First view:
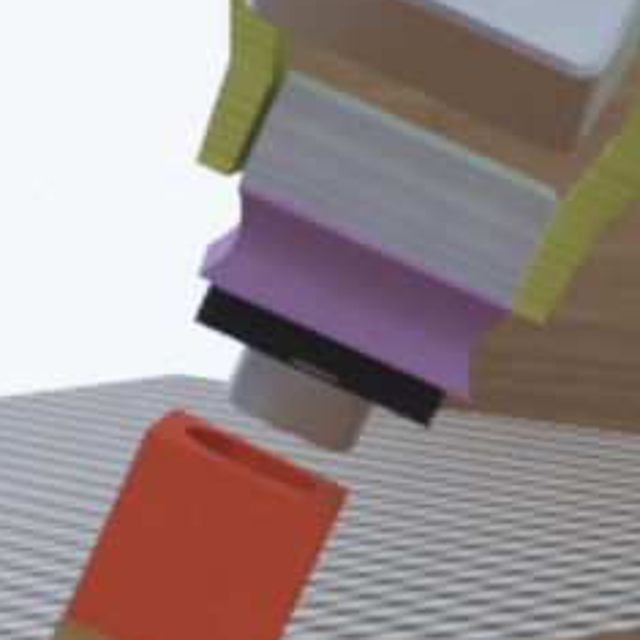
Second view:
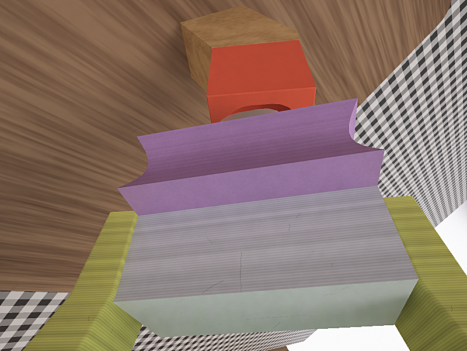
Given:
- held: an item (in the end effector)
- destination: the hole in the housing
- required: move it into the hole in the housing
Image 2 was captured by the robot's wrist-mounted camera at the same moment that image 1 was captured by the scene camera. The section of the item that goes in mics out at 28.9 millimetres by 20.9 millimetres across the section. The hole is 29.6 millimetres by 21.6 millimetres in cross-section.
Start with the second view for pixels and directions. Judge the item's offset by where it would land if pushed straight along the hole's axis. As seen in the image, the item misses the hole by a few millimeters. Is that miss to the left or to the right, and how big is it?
To the left, 3.7 mm

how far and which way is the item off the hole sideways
3.7 mm left

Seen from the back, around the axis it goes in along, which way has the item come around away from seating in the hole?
Counterclockwise

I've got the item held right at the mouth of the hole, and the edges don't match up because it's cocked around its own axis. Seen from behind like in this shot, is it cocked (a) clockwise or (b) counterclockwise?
b

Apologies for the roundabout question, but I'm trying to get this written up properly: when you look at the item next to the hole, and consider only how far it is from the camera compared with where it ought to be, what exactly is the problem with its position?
It's too close to the camera

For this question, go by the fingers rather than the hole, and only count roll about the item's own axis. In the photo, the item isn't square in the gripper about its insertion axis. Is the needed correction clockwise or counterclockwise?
Clockwise

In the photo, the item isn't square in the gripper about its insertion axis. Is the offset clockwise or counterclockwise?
Counterclockwise
